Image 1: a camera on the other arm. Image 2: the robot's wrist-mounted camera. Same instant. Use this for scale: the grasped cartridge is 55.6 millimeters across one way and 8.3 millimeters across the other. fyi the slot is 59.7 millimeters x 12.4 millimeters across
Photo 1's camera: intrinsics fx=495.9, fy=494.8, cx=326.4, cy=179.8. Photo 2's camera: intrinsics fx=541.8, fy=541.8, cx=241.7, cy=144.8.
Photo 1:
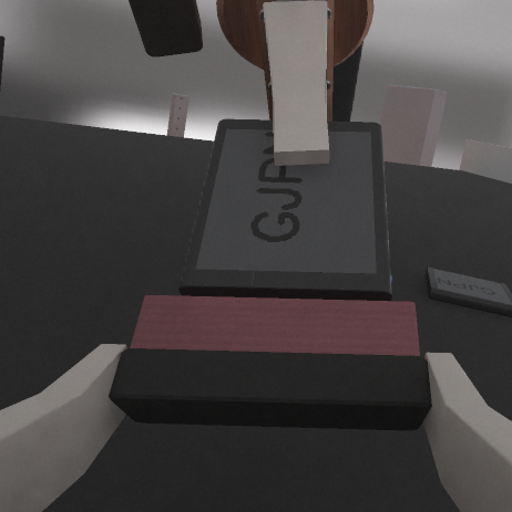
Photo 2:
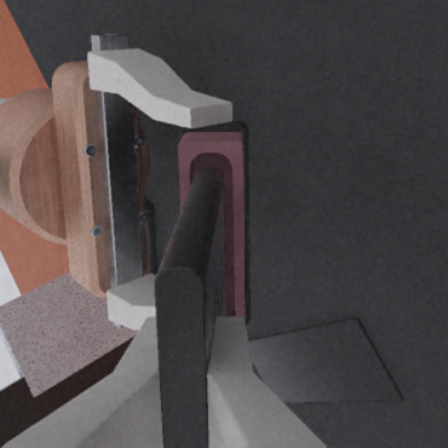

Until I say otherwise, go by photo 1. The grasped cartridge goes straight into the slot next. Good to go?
Yes. It's lined up and straight, so guide it straight in.
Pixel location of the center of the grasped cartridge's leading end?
(285, 296)
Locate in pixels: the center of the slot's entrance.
(281, 314)
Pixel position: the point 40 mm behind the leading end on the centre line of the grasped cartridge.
(295, 178)
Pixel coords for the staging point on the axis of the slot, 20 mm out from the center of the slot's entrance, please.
(287, 247)
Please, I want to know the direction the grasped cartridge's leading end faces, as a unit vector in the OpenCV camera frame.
[-0.03, 0.77, -0.63]
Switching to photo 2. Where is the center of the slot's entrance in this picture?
(213, 249)
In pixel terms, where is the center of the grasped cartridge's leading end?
(211, 258)
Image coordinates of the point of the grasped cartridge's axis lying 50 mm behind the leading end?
(191, 368)
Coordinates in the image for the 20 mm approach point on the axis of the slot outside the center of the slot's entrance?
(207, 281)
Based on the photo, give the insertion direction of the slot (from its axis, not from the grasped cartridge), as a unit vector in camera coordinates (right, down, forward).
[0.02, -0.23, 0.97]
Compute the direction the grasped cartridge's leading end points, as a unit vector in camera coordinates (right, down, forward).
[0.02, -0.24, 0.97]
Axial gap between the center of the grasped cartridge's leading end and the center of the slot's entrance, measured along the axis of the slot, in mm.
5 mm
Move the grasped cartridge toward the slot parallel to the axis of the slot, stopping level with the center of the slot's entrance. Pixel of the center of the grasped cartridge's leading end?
(212, 251)
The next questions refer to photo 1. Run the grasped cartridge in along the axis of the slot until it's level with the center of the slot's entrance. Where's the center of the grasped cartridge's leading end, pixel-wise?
(283, 314)
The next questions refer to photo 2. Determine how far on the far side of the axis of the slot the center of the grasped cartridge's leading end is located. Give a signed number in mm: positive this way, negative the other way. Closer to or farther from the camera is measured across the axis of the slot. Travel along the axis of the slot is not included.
1
